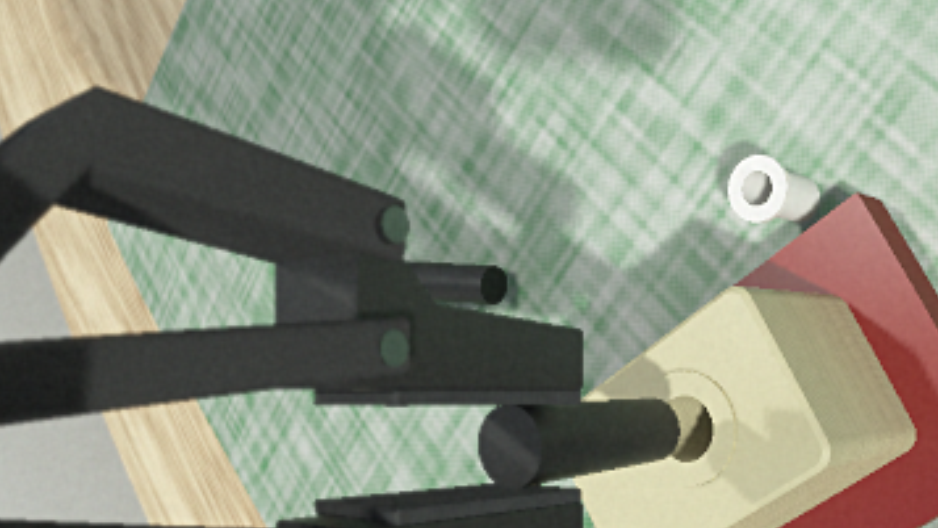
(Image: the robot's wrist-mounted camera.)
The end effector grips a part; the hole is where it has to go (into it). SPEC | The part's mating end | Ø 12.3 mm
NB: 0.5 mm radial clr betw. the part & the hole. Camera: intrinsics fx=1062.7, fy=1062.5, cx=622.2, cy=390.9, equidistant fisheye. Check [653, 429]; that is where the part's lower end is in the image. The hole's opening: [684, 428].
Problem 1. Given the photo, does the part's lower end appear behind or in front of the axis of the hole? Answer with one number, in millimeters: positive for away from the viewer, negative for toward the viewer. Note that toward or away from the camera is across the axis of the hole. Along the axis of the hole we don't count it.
-4.1
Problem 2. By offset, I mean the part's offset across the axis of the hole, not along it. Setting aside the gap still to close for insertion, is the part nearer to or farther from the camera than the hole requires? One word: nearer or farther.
nearer
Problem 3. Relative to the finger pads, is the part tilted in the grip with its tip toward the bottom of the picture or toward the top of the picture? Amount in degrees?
Up, 2°
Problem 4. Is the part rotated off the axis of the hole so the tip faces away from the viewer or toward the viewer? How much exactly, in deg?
Away, 2°
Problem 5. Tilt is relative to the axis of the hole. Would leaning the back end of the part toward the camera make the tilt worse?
Yes
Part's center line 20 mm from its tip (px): [587, 437]
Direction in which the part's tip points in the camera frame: [0.58, -0.04, 0.82]
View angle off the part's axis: 34°
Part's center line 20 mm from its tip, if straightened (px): [584, 437]
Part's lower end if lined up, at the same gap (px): [635, 434]
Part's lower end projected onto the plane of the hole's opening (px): [701, 424]
